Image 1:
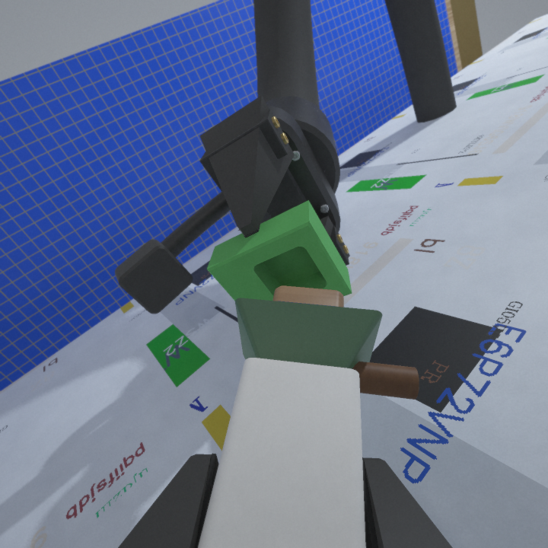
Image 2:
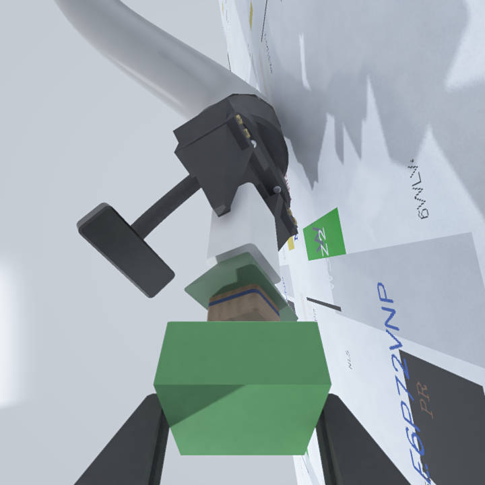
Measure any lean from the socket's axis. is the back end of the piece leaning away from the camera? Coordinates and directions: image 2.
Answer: no
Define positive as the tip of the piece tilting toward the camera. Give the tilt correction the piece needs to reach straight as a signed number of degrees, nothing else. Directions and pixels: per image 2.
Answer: 6
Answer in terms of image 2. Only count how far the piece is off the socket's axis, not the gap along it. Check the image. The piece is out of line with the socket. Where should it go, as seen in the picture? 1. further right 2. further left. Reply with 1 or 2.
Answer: 2
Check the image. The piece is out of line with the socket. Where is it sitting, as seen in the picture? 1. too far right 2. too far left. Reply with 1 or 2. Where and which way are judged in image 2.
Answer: 1
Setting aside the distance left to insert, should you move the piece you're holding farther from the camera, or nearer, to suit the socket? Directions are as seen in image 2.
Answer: Nearer
